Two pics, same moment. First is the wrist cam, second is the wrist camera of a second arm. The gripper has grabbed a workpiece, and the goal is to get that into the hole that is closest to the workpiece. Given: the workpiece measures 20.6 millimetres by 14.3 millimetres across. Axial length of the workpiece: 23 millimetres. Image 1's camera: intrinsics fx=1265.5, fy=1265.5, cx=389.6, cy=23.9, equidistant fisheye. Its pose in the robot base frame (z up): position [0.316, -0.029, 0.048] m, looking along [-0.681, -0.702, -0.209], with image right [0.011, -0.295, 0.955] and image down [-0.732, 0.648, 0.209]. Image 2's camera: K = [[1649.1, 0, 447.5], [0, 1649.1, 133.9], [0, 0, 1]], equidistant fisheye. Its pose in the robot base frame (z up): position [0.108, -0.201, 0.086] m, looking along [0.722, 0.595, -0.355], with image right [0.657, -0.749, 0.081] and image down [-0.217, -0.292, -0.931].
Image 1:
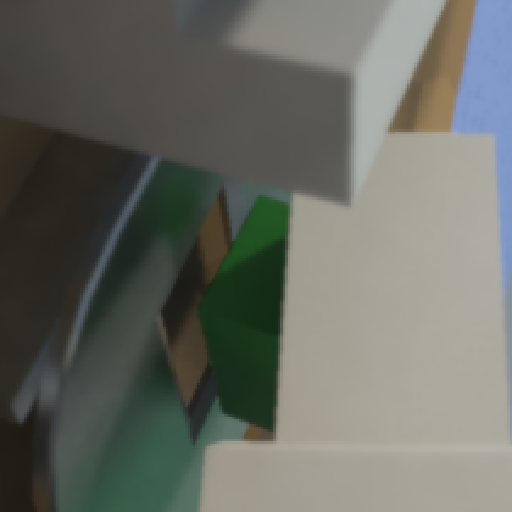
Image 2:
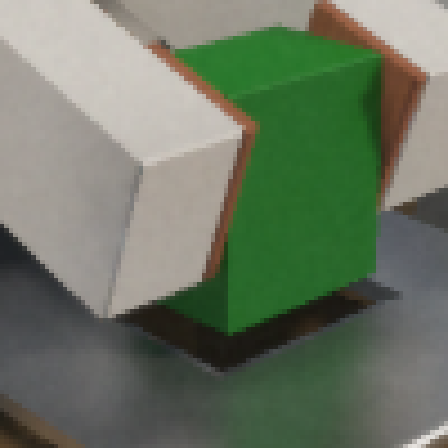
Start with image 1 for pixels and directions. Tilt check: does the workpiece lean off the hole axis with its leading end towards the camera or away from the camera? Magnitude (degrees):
Away, 1.7°

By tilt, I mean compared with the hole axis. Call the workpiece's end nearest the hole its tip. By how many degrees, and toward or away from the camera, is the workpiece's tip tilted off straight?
1.7 degrees, away from the camera.

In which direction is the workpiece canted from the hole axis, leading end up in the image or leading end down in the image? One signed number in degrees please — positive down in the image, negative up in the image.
-2.5

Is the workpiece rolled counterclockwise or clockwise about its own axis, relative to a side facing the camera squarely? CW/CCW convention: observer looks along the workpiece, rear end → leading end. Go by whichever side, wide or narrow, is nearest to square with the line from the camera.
Clockwise
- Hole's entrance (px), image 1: (214,308)
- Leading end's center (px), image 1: (237,308)
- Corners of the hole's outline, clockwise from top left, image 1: (232,183), (251,305), (198,424), (168,312)
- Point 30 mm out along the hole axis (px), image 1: (502,386)
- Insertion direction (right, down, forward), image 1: [-0.96, -0.21, 0.21]
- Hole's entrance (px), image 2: (247,300)
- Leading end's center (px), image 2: (254,283)
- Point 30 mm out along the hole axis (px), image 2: (259,14)
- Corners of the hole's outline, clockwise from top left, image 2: (113,305), (270,244), (379,294), (222,364)
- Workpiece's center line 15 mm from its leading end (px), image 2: (254,141)
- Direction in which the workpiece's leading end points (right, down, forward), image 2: [-0.04, 0.95, 0.32]
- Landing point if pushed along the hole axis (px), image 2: (253,303)
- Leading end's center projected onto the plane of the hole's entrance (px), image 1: (217,302)

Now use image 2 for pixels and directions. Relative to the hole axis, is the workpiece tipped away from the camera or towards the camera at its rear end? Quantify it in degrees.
Away, 2.3°

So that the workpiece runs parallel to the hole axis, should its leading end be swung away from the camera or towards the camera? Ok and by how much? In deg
Away, 2.3°

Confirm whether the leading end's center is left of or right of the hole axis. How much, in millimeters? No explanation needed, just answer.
Right, 1 mm
